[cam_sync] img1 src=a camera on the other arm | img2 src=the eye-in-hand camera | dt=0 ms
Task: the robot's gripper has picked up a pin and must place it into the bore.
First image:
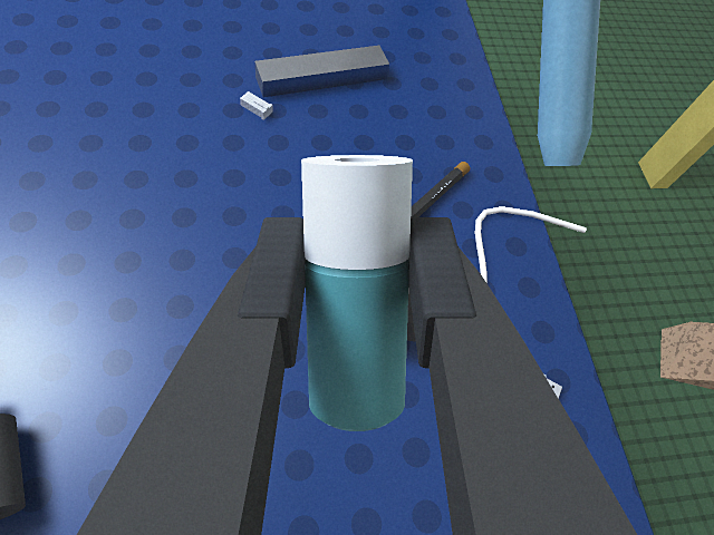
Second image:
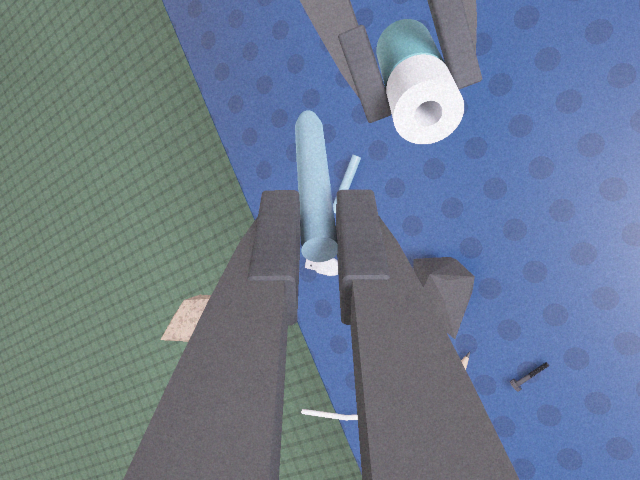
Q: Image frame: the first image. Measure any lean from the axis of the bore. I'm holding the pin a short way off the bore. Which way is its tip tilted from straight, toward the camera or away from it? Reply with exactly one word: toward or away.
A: toward

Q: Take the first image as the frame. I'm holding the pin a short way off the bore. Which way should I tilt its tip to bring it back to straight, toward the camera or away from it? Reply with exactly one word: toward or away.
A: away

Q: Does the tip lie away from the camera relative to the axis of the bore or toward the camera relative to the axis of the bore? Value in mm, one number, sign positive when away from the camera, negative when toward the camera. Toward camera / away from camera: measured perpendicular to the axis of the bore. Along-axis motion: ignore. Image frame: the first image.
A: -6.5
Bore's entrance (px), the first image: [357, 159]
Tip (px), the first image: [562, 165]
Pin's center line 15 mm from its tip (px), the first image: [567, 63]
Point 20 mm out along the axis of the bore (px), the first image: [357, 40]
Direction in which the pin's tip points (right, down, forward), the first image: [0.04, 0.97, 0.24]
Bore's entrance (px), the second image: [428, 113]
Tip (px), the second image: [307, 118]
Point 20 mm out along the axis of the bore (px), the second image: [442, 151]
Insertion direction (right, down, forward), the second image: [-0.01, -0.69, 0.73]
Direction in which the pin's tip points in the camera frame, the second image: [-0.07, -0.71, 0.70]
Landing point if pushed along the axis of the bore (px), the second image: [307, 118]
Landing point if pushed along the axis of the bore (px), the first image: [562, 167]

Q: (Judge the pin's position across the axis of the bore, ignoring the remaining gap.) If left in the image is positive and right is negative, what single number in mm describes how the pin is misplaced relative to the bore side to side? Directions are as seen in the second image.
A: +34.1 mm
